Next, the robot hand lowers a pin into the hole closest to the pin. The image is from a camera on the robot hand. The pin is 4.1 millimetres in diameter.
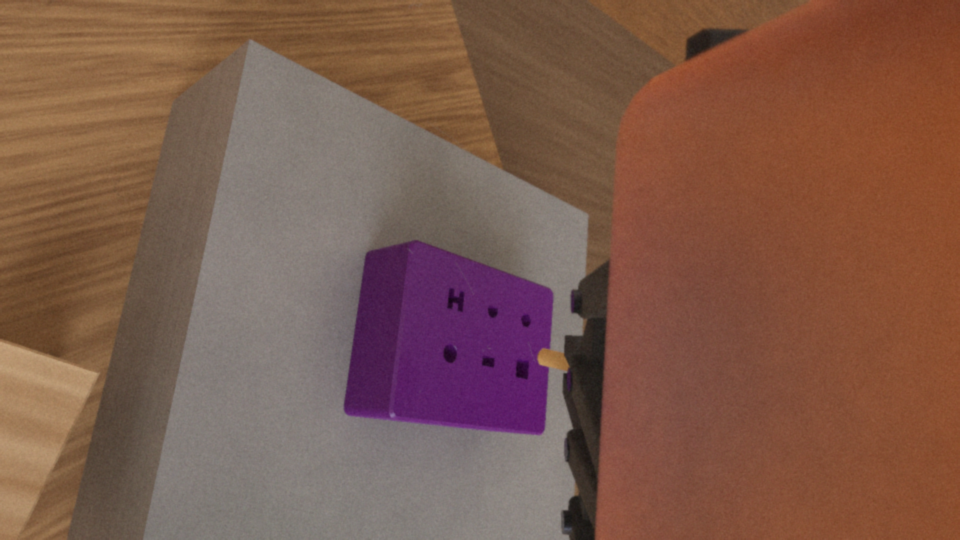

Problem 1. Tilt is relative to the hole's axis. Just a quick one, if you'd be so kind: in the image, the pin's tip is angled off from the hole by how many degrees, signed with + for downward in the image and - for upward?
-13°
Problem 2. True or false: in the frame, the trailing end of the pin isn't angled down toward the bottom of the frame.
False
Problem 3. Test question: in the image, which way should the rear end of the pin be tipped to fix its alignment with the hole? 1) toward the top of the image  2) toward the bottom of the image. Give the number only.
1
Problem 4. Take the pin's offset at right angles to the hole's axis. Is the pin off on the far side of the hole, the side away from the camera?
Yes
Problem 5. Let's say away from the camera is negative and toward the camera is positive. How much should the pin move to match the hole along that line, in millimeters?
+4.9 mm
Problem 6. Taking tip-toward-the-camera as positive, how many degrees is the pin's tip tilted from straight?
8 degrees
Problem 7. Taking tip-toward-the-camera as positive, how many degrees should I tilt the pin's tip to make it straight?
-8 degrees
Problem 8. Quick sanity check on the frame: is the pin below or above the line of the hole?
Below
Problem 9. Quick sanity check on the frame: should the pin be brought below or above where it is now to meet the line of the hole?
Above
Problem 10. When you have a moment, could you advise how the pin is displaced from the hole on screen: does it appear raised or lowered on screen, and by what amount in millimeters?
Lowered, 1.4 mm
